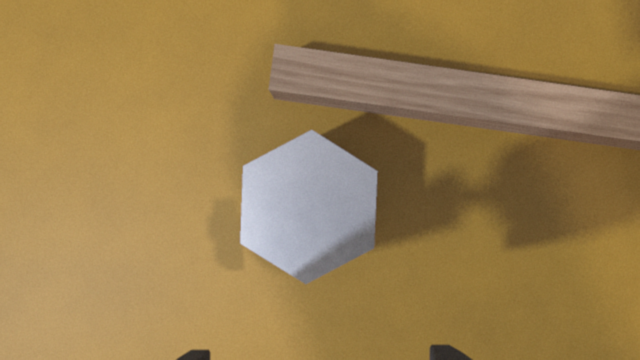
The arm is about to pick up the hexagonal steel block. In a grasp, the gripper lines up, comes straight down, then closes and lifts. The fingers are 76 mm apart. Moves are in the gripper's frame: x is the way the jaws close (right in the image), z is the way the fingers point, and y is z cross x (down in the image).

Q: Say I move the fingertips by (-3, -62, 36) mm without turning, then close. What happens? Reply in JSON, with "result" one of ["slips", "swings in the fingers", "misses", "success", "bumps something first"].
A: {"result": "success"}
